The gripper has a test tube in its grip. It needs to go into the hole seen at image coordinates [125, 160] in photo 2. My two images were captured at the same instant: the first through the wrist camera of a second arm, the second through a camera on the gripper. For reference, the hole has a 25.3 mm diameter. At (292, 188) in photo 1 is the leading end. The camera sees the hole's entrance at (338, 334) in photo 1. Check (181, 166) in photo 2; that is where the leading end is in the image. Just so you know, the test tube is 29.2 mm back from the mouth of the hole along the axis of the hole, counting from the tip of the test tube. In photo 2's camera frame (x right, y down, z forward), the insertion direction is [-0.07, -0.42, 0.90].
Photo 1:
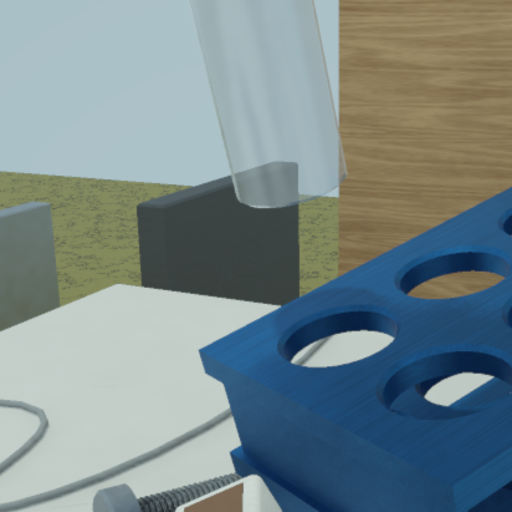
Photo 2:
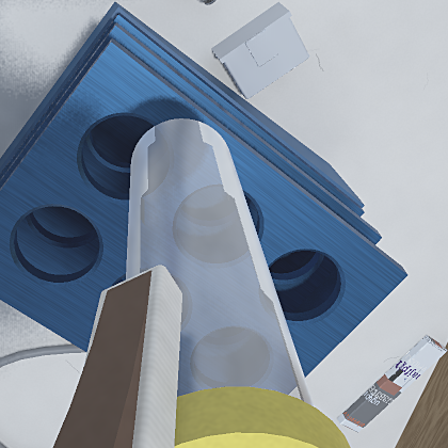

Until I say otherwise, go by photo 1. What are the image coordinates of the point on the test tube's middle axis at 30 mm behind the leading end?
(262, 51)

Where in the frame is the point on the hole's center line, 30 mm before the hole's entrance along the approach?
(309, 206)

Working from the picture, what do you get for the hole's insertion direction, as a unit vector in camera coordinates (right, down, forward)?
[0.24, 0.86, 0.46]

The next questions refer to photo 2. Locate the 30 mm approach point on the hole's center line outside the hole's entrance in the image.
(122, 198)

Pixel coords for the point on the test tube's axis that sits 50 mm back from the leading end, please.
(194, 258)

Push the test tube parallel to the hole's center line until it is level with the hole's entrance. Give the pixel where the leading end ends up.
(177, 132)

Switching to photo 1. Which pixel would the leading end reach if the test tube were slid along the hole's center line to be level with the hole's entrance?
(320, 305)

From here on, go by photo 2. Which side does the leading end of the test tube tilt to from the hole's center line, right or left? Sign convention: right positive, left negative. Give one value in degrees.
0

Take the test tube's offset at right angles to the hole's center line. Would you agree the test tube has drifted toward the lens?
Yes

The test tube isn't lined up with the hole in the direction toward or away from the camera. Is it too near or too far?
Too near

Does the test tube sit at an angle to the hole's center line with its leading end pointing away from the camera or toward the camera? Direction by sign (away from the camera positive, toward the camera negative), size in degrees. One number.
-1

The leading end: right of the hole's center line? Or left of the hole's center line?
right

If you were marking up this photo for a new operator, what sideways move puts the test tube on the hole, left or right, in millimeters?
Left, 15 mm

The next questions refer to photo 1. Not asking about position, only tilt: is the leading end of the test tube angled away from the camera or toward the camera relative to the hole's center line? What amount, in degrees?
0°
